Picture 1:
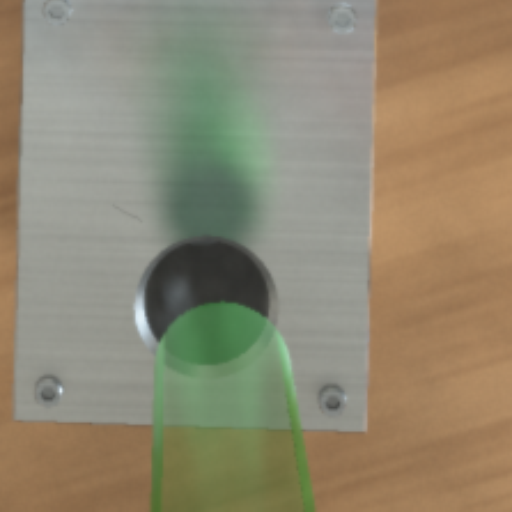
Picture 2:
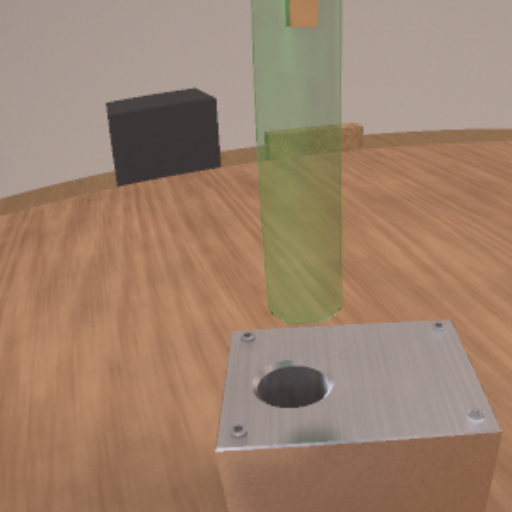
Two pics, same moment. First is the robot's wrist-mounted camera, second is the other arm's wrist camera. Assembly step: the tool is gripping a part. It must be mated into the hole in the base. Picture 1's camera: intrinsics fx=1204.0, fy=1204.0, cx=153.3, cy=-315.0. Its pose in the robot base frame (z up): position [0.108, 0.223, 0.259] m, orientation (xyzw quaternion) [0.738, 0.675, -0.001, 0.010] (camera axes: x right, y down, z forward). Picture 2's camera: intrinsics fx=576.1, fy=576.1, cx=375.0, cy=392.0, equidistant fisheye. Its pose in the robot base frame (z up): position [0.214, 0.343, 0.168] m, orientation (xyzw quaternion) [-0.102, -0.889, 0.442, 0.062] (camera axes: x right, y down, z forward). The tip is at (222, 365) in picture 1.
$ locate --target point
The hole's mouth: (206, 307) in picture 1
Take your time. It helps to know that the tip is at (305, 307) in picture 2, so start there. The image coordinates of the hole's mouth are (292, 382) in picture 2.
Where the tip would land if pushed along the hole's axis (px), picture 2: (309, 384)
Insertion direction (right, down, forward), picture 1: [0.01, -0.01, 1.00]
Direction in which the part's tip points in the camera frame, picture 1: [0.01, -0.01, 1.00]
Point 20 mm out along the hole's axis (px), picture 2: (287, 316)
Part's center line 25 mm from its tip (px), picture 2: (301, 209)
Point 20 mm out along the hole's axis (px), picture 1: (211, 385)
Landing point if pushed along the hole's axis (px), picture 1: (215, 278)
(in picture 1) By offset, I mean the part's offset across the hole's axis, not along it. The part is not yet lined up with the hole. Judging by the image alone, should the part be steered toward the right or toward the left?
Toward the left
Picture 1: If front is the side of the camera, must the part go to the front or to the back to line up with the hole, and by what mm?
To the back, 4.3 mm.
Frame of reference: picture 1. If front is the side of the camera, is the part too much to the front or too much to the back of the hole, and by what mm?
Too much to the front, 4.3 mm.
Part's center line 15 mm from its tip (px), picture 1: (227, 438)
